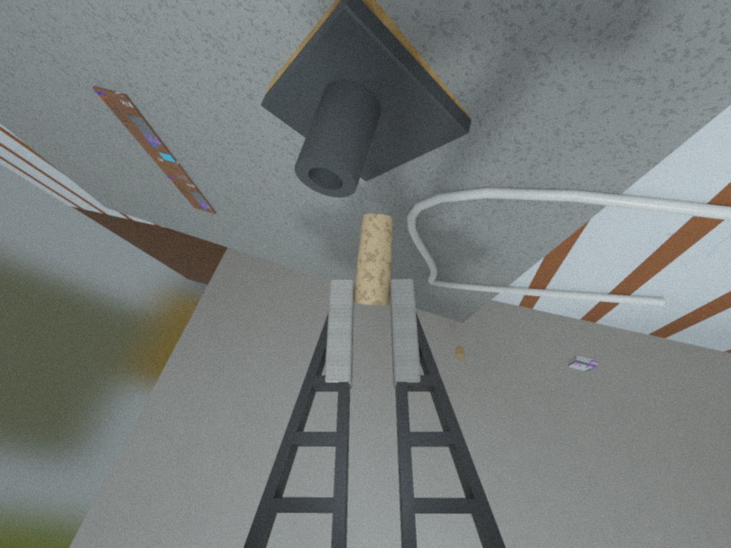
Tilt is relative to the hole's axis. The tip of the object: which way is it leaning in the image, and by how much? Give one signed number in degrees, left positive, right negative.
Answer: 13.4°
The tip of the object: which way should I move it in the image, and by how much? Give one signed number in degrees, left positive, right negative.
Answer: -13.4°
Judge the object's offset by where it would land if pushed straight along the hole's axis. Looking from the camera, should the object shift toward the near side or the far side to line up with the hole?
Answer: Near side
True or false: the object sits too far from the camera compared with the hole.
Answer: True
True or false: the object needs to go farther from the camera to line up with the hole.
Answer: False
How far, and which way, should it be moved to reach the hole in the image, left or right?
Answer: 22 mm left
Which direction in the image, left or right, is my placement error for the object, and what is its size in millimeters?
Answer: Right, 22 mm
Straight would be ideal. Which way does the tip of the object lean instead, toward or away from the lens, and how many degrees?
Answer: Toward the lens, 16.6°
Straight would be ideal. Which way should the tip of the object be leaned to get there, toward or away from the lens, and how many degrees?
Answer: Away from the lens, 16.6°
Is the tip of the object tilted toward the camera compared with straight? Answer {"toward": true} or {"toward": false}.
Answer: {"toward": true}
